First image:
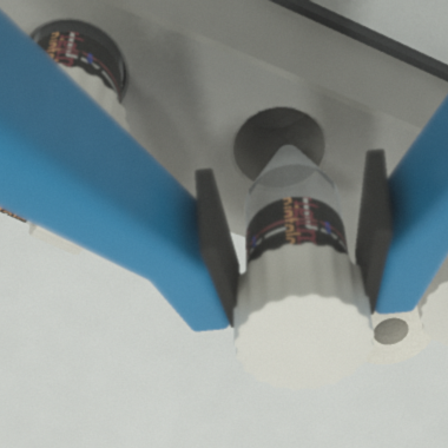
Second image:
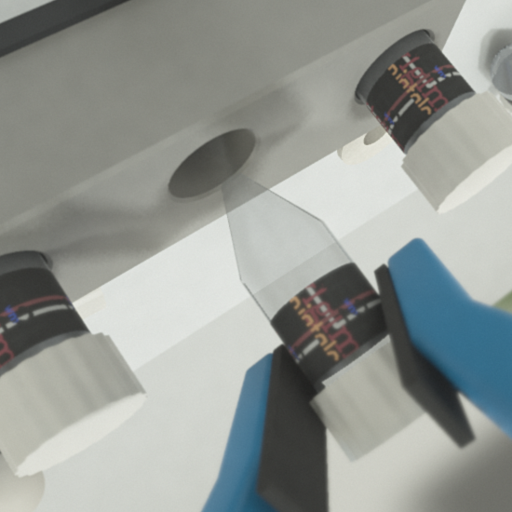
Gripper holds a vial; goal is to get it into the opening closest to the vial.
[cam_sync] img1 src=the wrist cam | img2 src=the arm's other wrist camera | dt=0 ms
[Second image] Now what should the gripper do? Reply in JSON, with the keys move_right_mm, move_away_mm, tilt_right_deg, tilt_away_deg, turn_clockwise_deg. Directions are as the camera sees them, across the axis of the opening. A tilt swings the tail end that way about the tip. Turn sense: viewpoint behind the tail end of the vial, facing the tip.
{"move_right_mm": -0.9, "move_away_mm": 2.9, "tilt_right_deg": 0, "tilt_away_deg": 0, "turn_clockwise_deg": 0}
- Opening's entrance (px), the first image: (279, 151)
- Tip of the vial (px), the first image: (288, 154)
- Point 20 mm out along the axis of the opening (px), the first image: (284, 214)
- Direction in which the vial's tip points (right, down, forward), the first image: [-0.01, -0.79, 0.61]
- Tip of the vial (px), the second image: (231, 181)
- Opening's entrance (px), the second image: (215, 167)
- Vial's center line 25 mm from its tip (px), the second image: (314, 295)
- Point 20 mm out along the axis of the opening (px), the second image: (278, 254)
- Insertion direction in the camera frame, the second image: [-0.58, -0.80, 0.17]
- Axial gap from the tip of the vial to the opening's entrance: 5.3 mm
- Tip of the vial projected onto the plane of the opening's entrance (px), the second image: (215, 158)
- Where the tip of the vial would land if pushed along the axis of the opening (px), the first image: (286, 138)
